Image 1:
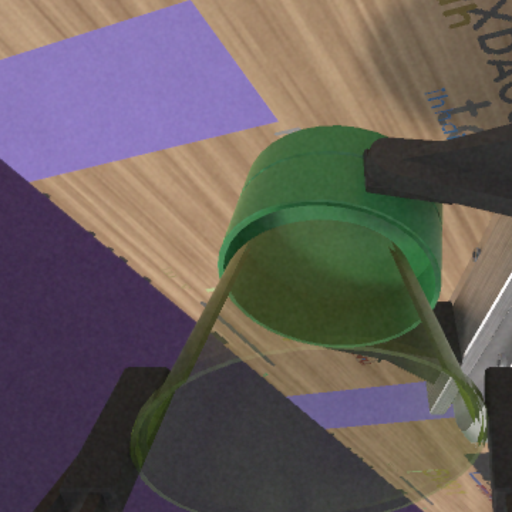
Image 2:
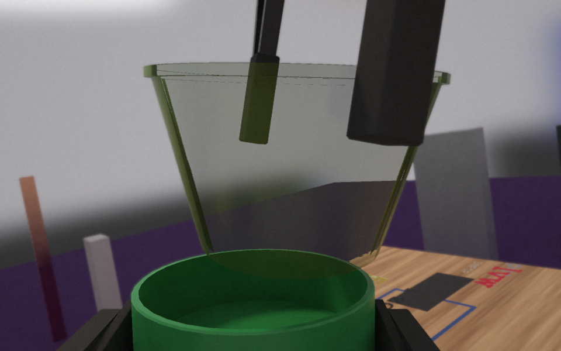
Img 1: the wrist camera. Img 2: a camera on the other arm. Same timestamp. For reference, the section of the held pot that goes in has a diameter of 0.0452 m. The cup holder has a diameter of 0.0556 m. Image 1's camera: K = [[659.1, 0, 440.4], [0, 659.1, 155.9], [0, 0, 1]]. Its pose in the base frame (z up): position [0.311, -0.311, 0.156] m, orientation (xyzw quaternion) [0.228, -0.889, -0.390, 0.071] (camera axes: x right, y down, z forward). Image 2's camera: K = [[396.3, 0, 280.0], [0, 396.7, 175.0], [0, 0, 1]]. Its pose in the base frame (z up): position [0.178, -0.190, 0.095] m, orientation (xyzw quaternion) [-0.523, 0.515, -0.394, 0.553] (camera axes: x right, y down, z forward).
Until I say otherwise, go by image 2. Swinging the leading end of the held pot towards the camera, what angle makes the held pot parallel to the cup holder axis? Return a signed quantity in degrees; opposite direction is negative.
8

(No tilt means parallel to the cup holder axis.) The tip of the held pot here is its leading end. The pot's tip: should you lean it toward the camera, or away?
toward

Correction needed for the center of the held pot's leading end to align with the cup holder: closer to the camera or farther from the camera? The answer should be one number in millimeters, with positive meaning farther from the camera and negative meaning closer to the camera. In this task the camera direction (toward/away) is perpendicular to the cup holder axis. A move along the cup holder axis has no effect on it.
-2.9

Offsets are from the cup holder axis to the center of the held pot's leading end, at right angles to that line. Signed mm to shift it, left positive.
9.1 mm

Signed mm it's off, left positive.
-9.1 mm

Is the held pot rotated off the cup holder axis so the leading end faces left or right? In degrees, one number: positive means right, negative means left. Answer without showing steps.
-2

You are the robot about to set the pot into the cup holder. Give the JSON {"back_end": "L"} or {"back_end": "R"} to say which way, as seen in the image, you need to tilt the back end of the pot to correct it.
{"back_end": "L"}
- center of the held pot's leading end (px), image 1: [320, 286]
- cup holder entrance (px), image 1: [330, 282]
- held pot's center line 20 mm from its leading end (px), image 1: [319, 356]
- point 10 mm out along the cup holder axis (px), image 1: [324, 313]
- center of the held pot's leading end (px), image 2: [289, 238]
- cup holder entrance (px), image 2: [255, 278]
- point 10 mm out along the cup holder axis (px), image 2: [254, 239]
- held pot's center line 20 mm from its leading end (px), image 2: [292, 162]
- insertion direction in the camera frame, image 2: [0.02, 1.00, 0.07]
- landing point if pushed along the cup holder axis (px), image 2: [290, 274]
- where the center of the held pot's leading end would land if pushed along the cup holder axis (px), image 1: [325, 257]

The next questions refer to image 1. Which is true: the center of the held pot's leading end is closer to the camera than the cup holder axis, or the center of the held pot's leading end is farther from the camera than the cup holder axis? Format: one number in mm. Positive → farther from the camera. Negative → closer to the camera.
-9.2

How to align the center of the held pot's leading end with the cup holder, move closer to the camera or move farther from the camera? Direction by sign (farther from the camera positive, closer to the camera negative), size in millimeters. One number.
9.2
